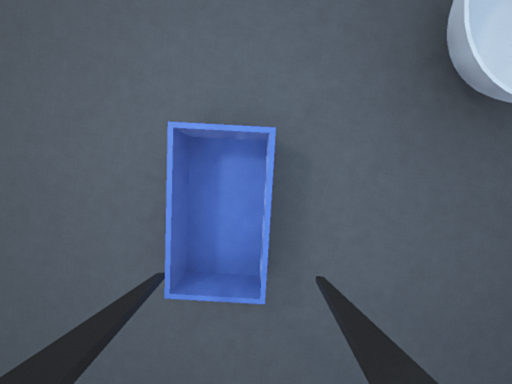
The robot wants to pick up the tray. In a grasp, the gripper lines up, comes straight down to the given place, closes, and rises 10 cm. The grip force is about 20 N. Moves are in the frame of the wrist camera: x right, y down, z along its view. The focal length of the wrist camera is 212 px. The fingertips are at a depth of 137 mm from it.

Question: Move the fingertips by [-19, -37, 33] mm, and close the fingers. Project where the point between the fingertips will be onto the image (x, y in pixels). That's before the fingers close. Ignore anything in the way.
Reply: [219, 214]

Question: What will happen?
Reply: It's held firmly, and lifts cleanly.

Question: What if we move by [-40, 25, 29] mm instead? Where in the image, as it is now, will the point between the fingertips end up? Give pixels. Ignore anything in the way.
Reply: [191, 293]
